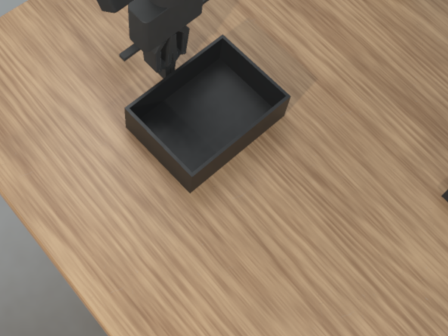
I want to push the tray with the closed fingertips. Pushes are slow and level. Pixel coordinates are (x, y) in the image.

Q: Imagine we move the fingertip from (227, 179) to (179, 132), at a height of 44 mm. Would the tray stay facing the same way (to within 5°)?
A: No.
